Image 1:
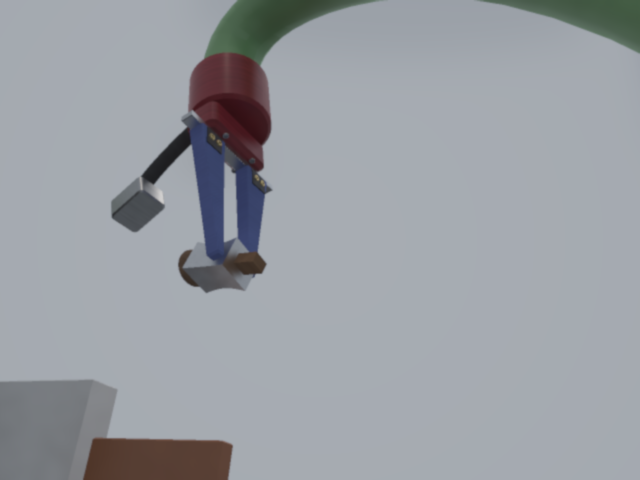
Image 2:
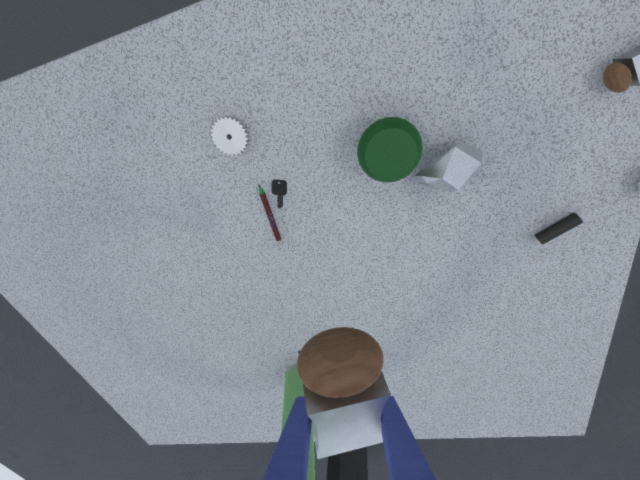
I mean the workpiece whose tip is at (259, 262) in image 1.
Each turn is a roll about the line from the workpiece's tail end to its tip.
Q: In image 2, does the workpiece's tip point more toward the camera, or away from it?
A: away
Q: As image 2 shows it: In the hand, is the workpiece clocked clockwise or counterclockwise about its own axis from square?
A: counterclockwise
